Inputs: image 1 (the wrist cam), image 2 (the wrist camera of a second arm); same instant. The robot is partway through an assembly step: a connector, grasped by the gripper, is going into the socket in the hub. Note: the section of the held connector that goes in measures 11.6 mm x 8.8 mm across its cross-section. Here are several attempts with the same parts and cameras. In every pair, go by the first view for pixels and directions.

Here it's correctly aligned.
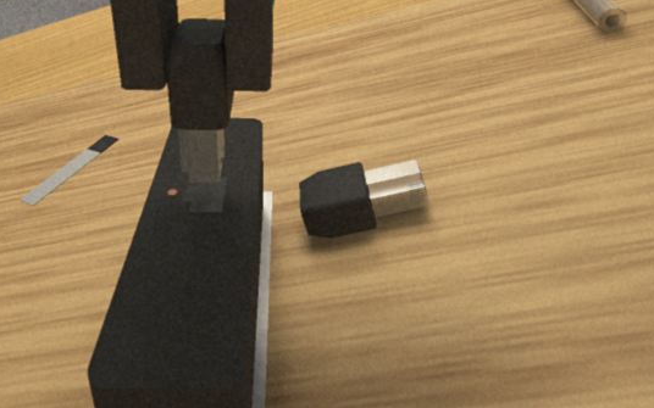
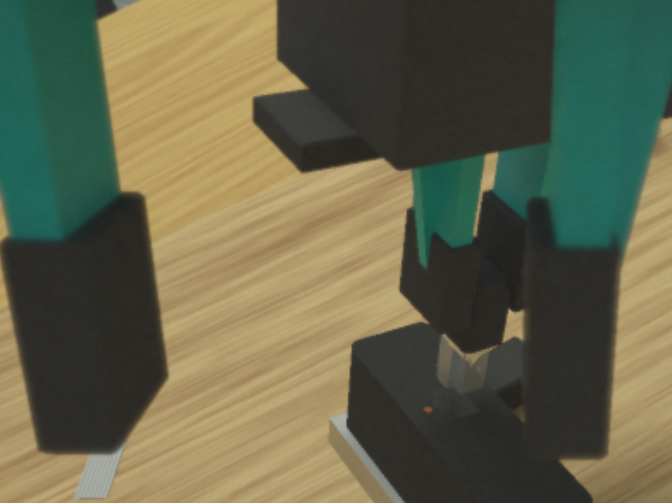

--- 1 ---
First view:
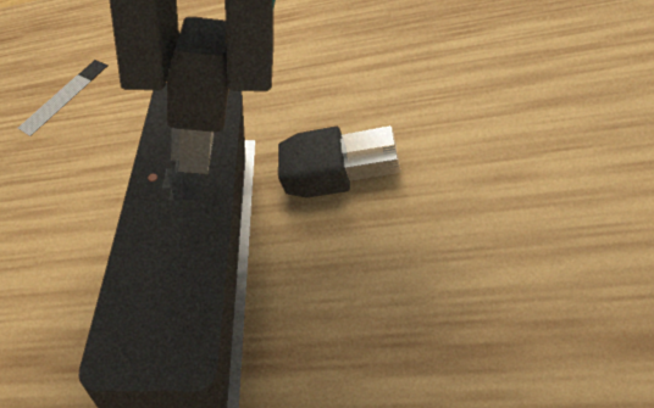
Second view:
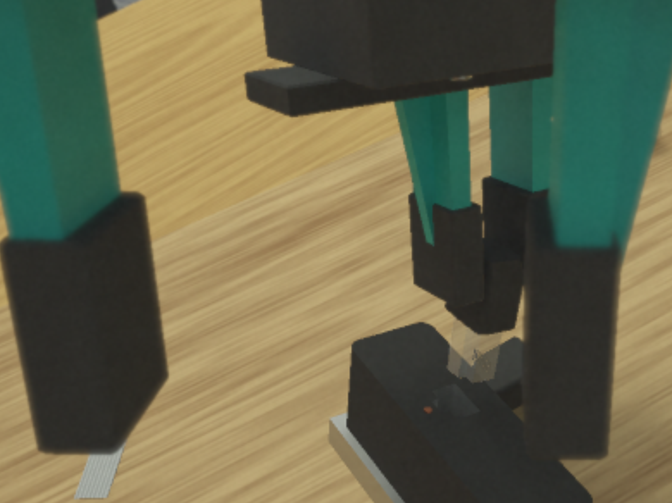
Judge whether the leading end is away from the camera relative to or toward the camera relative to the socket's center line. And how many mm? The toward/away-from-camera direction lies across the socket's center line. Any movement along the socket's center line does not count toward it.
Toward, 0.8 mm

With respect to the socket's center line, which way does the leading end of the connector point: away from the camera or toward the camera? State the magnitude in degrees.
Toward, 5 deg
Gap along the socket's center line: 9.4 mm

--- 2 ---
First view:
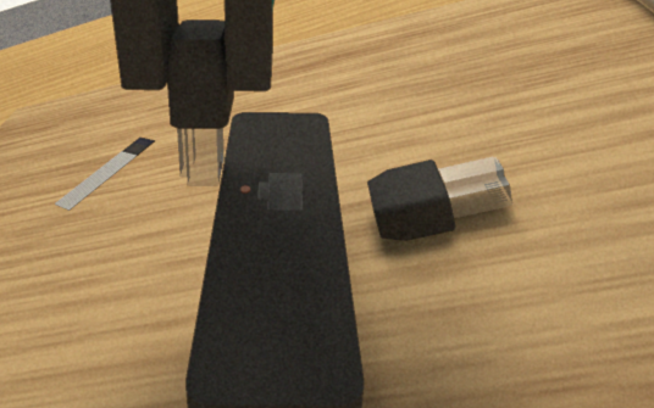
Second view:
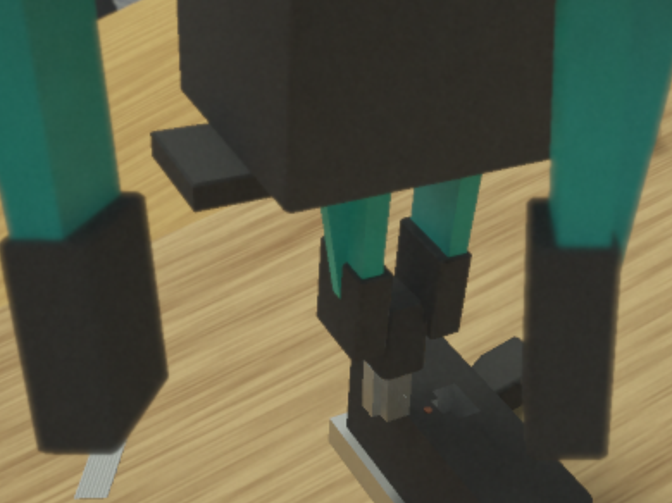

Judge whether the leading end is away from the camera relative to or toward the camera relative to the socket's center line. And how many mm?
Away, 7.1 mm

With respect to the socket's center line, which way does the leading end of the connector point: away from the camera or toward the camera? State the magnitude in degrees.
Toward, 4 deg
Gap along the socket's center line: 0.5 mm

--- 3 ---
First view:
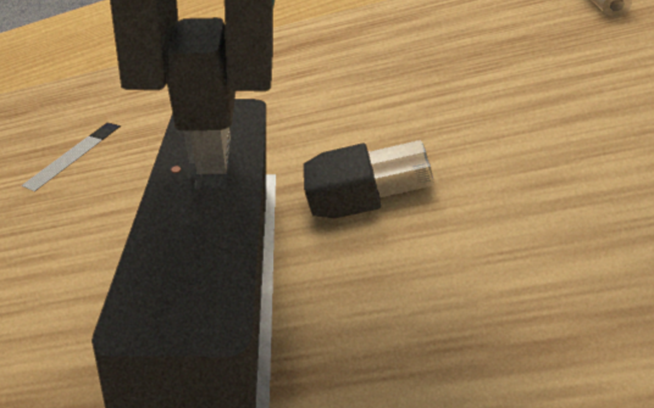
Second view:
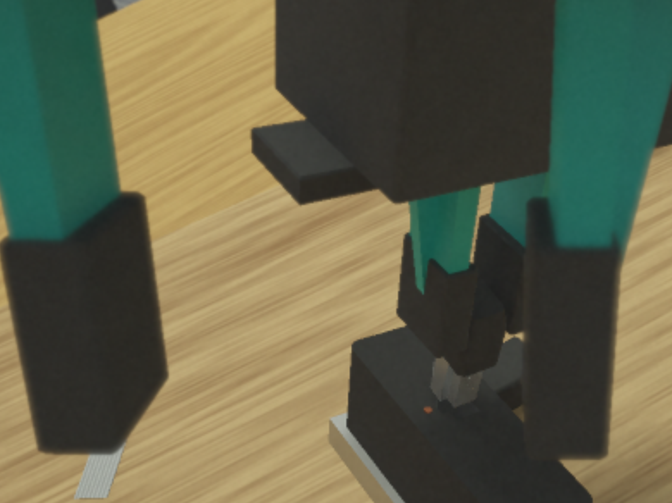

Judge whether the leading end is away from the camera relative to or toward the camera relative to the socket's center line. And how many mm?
Away, 2.2 mm

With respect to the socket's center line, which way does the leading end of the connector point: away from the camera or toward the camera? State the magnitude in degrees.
Away, 8 deg
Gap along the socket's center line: 2.6 mm
